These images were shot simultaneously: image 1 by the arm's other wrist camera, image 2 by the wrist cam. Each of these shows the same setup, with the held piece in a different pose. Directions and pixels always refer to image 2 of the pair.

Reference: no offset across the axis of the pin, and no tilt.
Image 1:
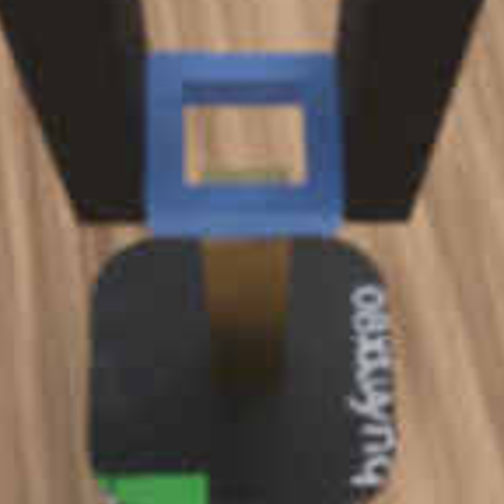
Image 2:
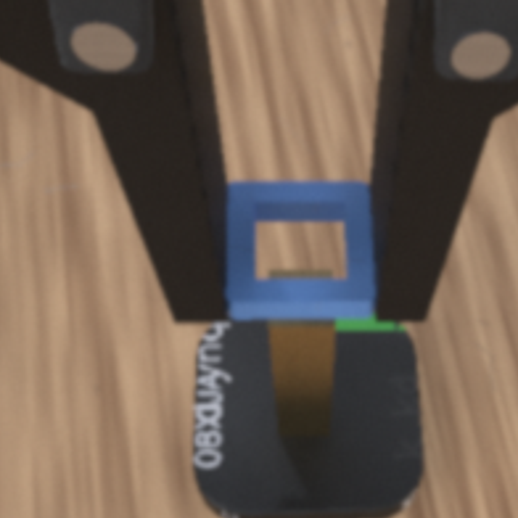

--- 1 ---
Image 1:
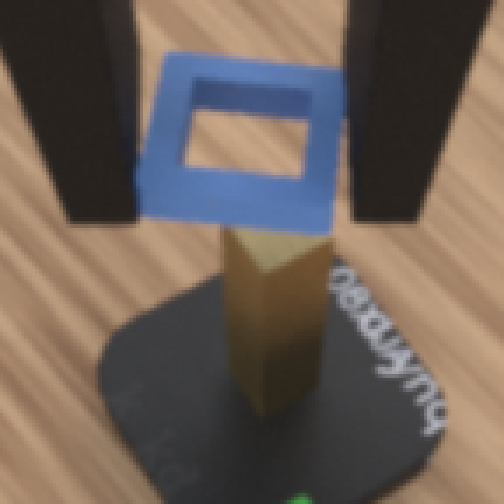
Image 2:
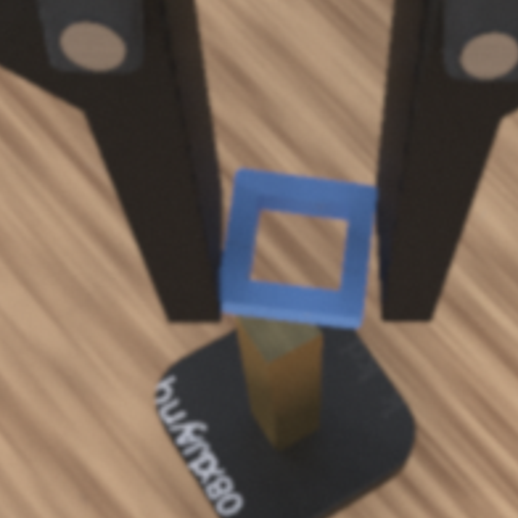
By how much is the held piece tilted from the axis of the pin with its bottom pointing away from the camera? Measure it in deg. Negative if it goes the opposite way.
8

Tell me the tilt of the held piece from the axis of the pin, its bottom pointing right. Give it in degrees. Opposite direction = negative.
1
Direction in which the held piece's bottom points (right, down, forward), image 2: [-0.09, 0.21, 0.97]

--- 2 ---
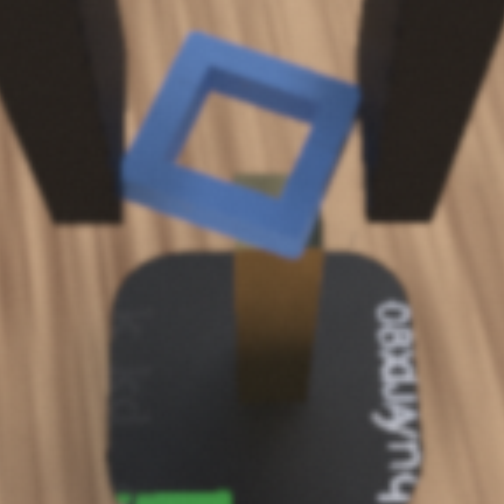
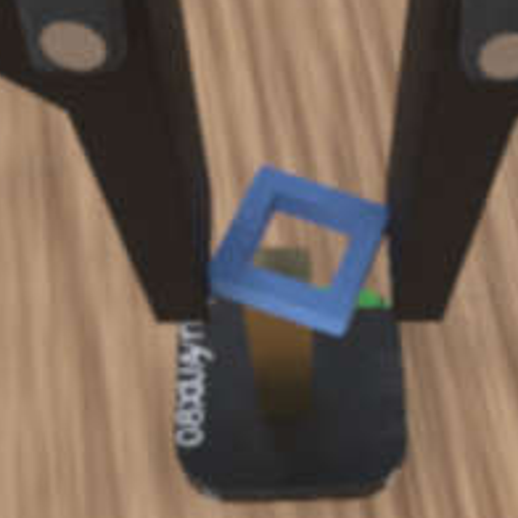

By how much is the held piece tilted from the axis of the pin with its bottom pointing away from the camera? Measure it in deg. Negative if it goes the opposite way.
-2

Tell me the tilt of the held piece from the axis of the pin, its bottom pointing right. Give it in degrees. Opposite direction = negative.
-1
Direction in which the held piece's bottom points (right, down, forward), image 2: [-0.09, 0.39, 0.92]

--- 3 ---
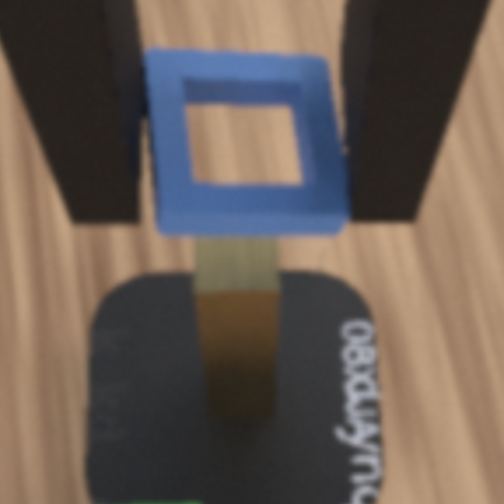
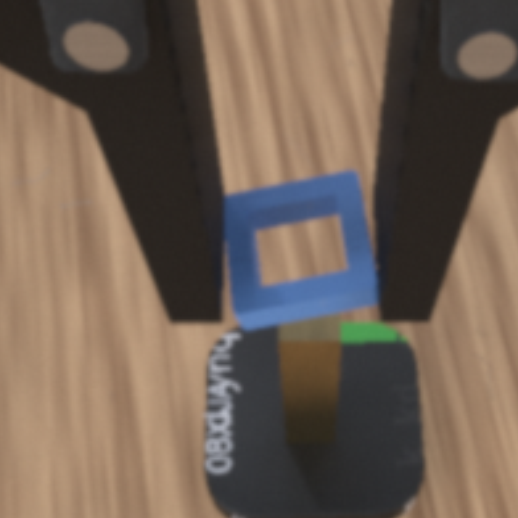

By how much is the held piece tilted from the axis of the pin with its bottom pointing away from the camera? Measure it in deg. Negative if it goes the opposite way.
0

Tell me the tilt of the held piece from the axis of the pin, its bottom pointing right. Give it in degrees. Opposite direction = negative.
11
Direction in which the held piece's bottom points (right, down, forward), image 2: [0.10, 0.37, 0.92]

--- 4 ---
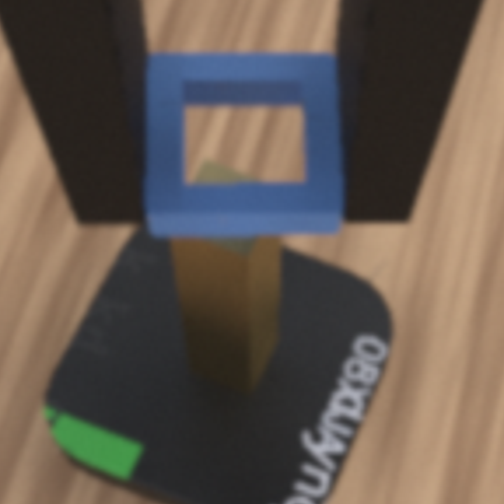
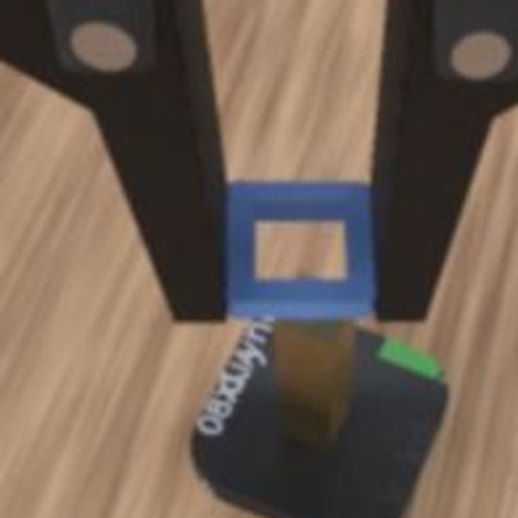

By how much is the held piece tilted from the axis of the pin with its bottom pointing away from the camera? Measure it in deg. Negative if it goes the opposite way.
0

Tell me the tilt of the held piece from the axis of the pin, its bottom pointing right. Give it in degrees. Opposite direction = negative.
0
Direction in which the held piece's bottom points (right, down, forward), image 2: [-0.09, 0.38, 0.92]

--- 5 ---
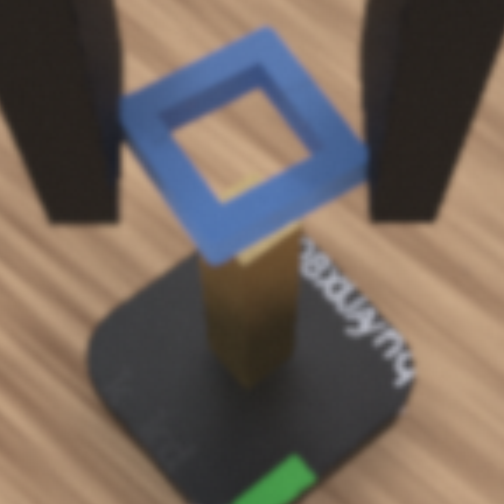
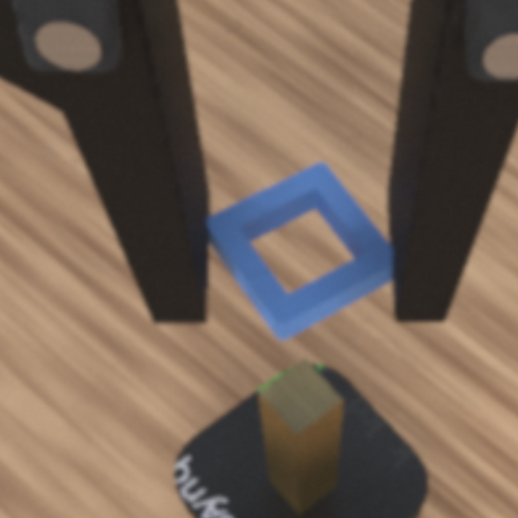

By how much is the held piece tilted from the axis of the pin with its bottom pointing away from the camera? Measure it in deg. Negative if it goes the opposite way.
0

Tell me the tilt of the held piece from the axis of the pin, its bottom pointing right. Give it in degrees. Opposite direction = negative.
0
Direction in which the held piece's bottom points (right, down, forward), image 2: [-0.09, 0.39, 0.92]
